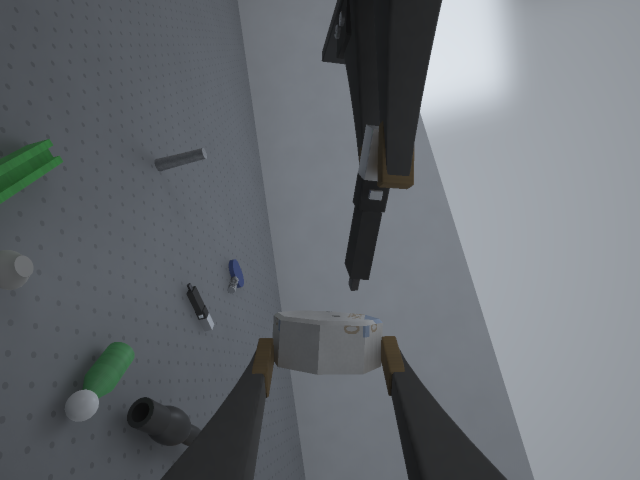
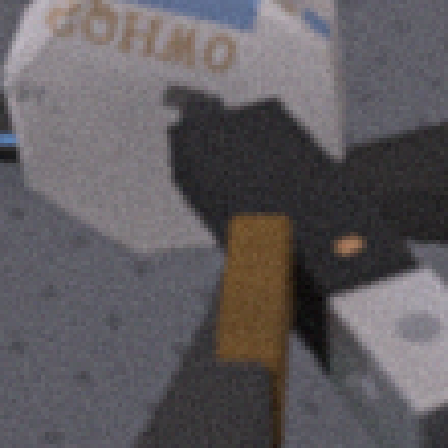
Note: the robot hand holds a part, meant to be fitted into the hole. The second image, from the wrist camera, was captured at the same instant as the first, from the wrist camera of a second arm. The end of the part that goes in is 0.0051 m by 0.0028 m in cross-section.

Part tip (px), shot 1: (353, 287)
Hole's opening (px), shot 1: (335, 316)
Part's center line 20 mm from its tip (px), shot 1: (363, 234)
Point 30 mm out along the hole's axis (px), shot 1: (340, 230)
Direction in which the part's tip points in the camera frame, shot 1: [-0.13, 0.92, 0.37]
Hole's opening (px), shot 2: (186, 99)
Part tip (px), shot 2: (199, 109)
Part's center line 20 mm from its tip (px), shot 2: (282, 208)
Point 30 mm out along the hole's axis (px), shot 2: (153, 272)
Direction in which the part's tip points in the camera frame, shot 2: [-0.46, -0.32, 0.83]
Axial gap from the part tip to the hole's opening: 10 mm
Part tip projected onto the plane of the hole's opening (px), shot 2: (208, 58)
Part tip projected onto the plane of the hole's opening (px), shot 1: (351, 317)

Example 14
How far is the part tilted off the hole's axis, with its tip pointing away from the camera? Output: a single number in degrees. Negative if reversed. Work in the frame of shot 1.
27

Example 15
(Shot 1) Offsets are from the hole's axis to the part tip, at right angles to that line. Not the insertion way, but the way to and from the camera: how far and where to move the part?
2 mm farther from the camera

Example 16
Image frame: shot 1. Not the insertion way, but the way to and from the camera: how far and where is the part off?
2 mm too close to the camera

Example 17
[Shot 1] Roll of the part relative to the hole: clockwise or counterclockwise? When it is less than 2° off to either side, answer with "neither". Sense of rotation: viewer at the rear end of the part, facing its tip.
Counterclockwise

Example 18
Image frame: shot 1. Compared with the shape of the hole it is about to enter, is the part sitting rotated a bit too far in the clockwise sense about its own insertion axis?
No

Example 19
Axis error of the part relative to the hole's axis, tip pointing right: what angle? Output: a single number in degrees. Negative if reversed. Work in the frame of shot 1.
-7

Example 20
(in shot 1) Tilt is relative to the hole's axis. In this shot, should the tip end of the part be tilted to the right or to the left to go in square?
It should be tilted to the right.

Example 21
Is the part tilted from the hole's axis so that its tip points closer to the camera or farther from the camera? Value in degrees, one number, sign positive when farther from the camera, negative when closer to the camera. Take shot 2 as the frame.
7

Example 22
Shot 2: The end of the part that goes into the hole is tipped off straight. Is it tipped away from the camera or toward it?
away

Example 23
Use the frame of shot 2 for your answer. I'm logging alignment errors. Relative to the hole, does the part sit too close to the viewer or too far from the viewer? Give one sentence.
It sits too close to the viewer.
